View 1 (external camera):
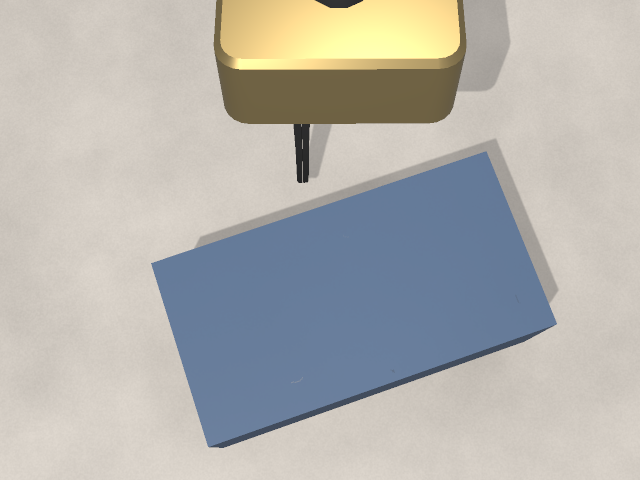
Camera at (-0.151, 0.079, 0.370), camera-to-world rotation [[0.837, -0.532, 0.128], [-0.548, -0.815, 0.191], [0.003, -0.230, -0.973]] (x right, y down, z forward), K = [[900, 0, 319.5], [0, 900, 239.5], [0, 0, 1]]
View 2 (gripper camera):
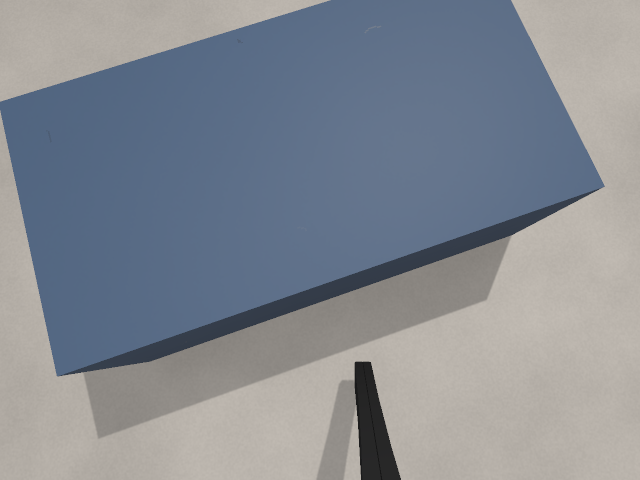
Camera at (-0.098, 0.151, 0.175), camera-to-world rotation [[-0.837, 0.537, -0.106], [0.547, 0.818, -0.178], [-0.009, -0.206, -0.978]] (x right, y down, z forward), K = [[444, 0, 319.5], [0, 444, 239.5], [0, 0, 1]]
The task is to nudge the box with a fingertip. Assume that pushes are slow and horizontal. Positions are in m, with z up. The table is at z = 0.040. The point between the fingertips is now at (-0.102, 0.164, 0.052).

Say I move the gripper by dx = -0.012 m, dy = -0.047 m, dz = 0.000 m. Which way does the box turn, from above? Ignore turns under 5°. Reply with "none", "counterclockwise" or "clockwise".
none
